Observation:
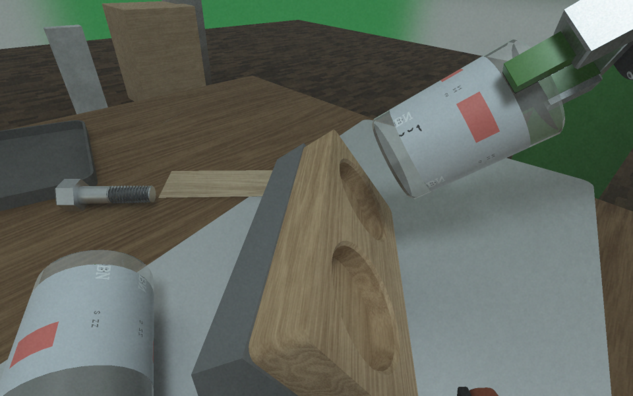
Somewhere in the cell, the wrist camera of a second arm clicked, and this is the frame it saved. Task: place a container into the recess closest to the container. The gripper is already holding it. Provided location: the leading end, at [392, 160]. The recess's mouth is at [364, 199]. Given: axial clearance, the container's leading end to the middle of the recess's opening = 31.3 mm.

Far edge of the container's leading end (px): [397, 158]
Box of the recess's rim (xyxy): [341, 161, 385, 238]
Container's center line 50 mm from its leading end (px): [468, 121]
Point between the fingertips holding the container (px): [504, 99]
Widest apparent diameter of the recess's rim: 87 px
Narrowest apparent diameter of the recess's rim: 24 px
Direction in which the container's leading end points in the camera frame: [-0.82, 0.42, 0.38]
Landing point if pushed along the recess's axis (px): [351, 181]

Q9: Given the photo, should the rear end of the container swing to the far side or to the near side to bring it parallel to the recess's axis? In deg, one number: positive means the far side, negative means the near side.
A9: -1

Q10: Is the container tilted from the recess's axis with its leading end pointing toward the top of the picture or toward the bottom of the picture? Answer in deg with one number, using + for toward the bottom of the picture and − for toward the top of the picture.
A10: 0

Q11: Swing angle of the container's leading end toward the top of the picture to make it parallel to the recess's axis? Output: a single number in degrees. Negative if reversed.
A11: 0

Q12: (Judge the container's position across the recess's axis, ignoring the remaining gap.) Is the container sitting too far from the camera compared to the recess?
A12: No

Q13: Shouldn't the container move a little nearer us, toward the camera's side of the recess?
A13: No
